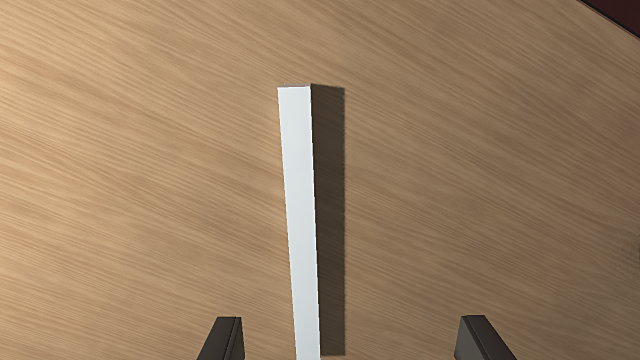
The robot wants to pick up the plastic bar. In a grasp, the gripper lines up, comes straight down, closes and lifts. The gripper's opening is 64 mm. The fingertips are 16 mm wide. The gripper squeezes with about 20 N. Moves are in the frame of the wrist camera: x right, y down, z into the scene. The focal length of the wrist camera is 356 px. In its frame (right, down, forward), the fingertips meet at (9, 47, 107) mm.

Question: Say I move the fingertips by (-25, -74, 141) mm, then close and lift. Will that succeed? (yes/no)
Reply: yes

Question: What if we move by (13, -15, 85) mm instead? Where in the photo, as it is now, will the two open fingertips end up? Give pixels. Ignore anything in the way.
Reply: (302, 238) and (420, 238)

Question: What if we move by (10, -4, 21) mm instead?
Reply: (284, 300) and (462, 299)
